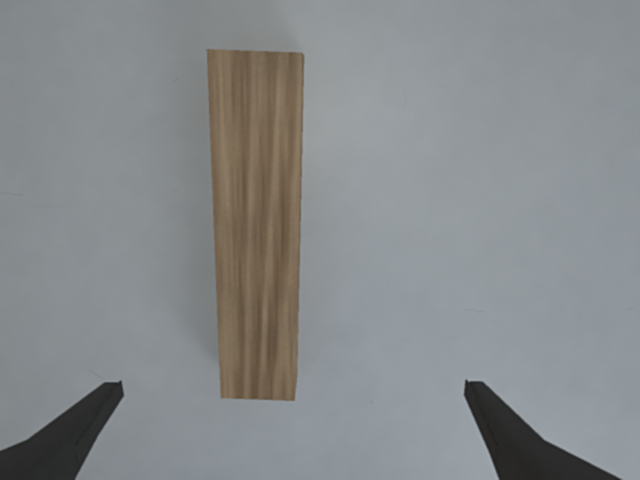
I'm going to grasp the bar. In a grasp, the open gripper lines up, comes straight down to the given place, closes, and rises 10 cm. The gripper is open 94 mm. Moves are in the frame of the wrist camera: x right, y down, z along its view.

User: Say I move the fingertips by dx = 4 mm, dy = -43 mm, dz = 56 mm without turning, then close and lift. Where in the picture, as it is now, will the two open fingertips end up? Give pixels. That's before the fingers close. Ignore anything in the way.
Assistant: (192, 234) and (429, 232)

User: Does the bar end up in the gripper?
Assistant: Yes

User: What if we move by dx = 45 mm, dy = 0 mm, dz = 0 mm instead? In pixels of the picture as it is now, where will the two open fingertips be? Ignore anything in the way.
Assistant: (284, 387) and (627, 387)

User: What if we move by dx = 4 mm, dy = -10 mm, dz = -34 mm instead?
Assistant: (73, 392) and (534, 392)

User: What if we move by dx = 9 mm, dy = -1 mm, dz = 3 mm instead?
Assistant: (160, 379) and (493, 378)
